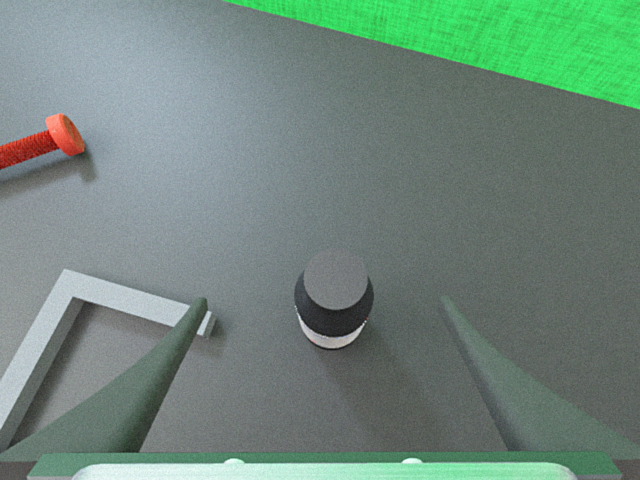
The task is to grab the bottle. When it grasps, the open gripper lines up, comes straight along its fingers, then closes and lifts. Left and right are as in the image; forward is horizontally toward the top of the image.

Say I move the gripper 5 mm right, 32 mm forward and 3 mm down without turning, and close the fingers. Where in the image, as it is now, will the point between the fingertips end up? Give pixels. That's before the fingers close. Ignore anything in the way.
(333, 230)

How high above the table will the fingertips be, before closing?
106 mm

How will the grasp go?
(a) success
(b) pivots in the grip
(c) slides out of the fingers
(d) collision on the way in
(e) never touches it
e
